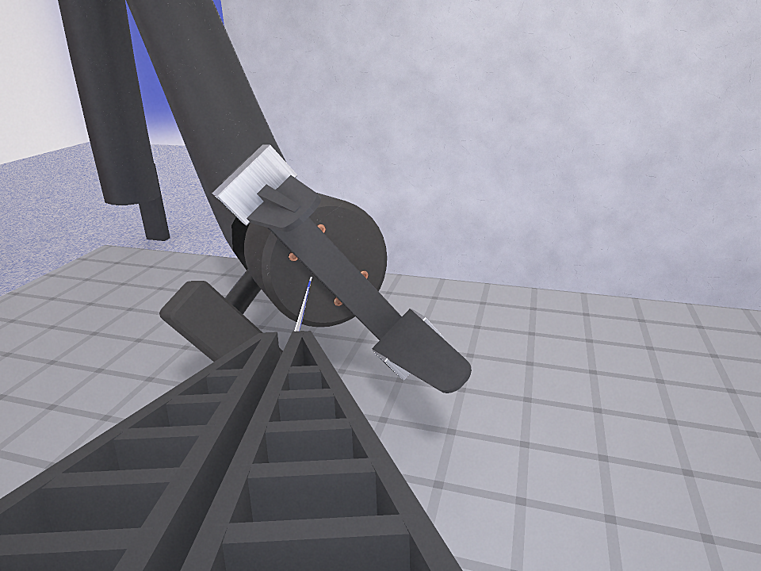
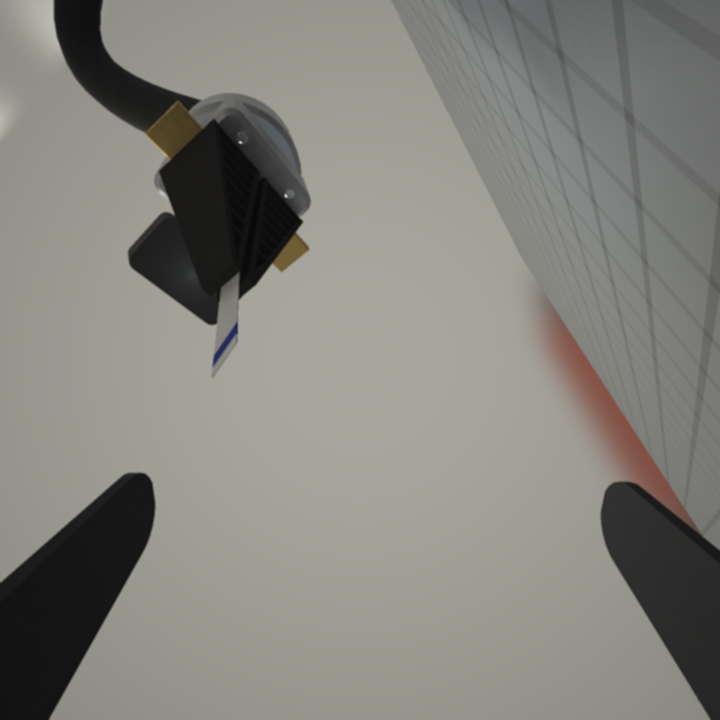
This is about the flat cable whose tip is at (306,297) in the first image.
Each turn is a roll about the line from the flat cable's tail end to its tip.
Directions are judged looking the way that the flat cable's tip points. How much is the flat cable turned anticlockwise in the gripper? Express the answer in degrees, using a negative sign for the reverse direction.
-16

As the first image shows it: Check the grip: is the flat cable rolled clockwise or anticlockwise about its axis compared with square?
clockwise

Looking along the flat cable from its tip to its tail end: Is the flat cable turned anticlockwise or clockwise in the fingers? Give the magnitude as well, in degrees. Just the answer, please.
anticlockwise, 16°
